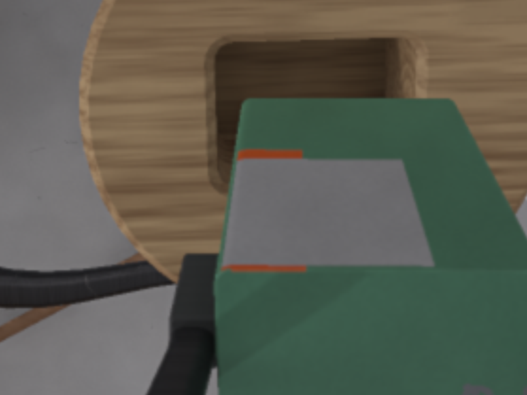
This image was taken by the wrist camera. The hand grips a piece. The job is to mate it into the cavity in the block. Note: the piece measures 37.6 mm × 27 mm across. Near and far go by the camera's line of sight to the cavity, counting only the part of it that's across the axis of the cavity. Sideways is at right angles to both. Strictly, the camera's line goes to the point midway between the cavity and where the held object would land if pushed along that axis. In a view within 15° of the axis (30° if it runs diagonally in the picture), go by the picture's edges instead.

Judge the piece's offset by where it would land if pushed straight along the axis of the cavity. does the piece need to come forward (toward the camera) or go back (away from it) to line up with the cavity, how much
forward, 3.2 mm

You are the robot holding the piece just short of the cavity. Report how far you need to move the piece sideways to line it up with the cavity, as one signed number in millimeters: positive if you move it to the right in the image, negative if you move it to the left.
-1.2 mm

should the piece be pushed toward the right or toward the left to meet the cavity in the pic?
toward the left

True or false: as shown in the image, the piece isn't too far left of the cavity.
True

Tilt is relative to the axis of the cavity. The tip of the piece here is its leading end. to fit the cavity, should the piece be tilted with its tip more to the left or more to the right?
left
